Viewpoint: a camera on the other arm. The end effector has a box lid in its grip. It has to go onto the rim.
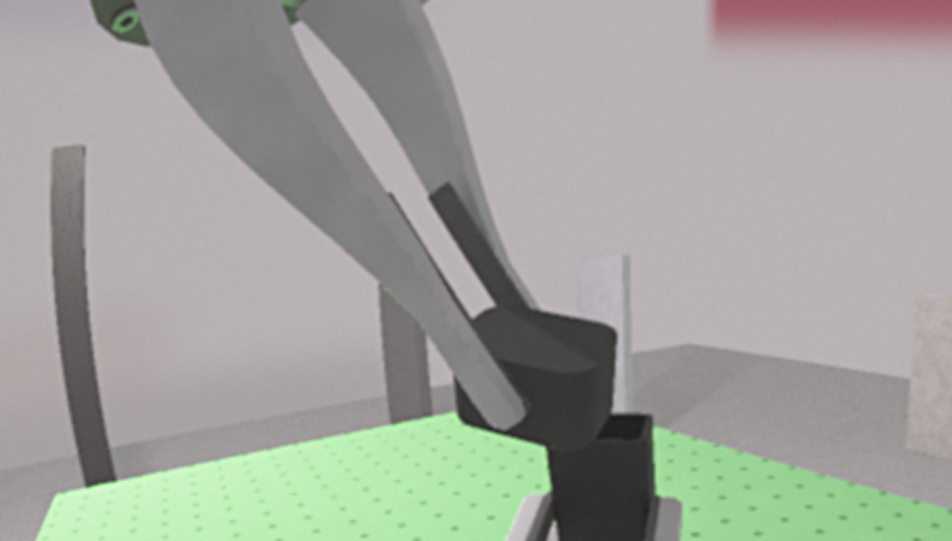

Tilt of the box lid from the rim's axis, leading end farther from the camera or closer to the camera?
Farther
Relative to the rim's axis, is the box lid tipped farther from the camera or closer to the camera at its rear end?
Closer
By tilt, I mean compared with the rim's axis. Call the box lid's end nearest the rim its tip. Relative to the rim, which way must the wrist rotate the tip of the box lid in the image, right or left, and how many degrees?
Right, 5 degrees
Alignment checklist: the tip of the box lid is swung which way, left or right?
left
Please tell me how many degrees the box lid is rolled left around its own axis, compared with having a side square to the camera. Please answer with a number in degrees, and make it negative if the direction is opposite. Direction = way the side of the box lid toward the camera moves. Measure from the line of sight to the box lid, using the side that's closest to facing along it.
+25
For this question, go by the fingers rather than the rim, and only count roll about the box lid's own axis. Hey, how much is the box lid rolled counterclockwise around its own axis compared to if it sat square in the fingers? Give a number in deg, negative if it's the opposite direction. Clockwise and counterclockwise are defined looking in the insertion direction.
-8
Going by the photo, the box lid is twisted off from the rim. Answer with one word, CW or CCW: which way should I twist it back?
CCW
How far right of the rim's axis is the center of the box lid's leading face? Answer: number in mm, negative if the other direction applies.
-10
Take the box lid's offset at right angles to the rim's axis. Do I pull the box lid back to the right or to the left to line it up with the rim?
right
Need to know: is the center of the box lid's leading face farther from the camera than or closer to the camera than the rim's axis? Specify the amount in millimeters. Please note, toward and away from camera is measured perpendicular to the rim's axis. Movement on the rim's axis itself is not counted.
5 mm closer
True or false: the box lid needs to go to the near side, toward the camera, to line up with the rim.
False
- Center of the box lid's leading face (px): [535, 410]
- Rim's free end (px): [599, 426]
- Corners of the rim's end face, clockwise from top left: [558, 411], [654, 413], [646, 442], [541, 440]
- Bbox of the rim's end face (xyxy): [541, 411, 654, 442]
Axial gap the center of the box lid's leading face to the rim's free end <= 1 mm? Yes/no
No
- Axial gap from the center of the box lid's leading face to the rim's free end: 6 mm
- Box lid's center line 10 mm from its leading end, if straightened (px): [528, 347]
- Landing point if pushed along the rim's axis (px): [539, 444]
